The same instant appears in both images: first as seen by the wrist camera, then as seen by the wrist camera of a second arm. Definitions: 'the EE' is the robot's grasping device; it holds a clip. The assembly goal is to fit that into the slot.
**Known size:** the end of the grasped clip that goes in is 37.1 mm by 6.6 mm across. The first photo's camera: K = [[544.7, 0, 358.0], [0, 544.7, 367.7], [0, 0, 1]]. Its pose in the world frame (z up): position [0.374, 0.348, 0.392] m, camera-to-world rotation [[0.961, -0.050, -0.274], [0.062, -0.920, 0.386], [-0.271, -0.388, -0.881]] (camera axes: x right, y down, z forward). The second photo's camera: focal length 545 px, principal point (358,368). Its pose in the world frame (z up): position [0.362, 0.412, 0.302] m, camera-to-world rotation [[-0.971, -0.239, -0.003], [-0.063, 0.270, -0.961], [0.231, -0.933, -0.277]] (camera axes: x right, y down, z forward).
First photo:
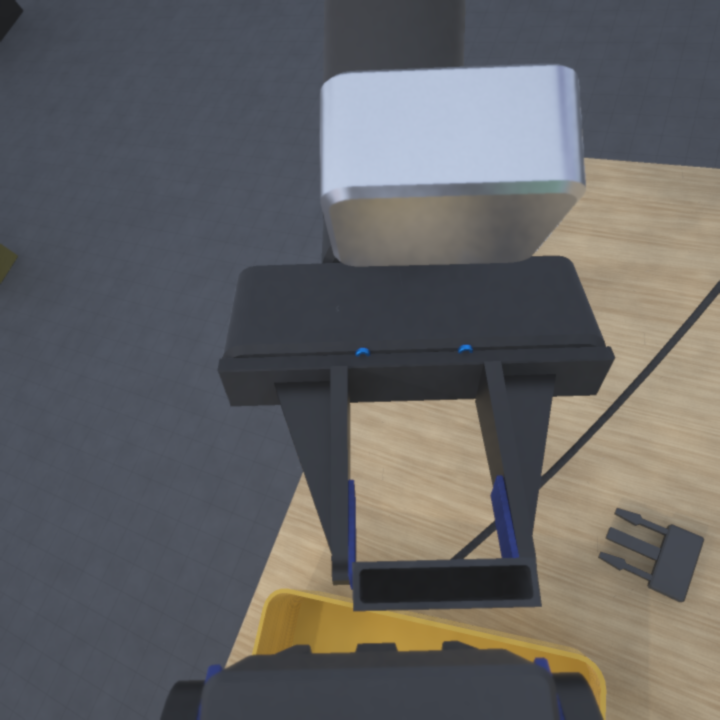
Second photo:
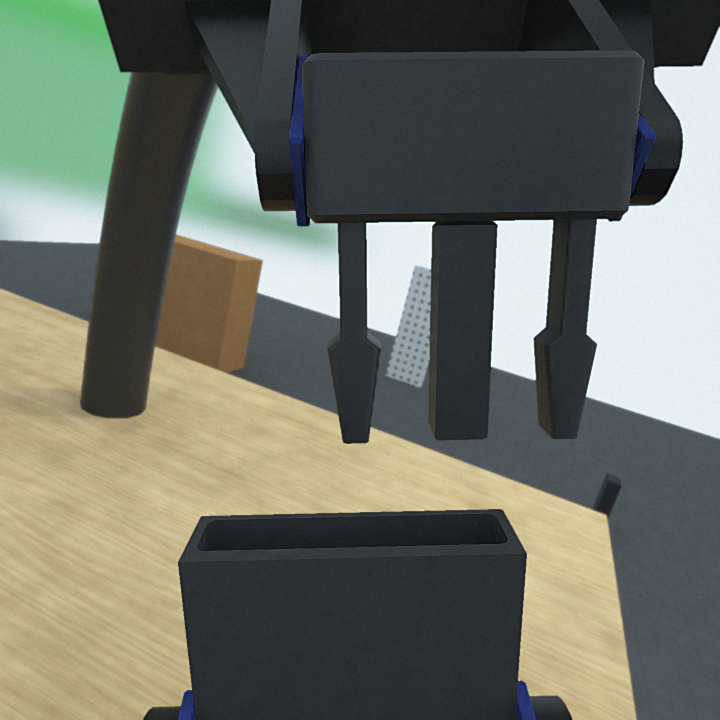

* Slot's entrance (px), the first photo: (445,584)
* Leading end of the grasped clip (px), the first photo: (376,661)
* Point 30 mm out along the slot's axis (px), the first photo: (467,583)
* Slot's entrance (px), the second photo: (352,531)
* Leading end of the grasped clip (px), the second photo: (456,432)
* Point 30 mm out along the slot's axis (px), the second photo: (348,291)
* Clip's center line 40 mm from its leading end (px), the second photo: (466,140)
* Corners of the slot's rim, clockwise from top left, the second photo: (208,520), (494,513), (510,543), (194,551)
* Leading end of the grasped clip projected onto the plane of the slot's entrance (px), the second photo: (455,479)
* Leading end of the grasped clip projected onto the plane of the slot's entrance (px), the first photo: (376,656)
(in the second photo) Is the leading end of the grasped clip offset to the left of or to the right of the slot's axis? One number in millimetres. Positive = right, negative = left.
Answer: 14
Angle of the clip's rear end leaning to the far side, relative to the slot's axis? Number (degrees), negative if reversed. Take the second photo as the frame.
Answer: 0
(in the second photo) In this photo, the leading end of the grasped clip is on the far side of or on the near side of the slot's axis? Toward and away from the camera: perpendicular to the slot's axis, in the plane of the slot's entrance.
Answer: Far side
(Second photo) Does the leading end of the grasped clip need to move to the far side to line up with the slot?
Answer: No
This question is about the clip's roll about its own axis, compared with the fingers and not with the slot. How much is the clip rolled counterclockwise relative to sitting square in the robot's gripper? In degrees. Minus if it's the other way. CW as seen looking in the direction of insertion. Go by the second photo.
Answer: 0
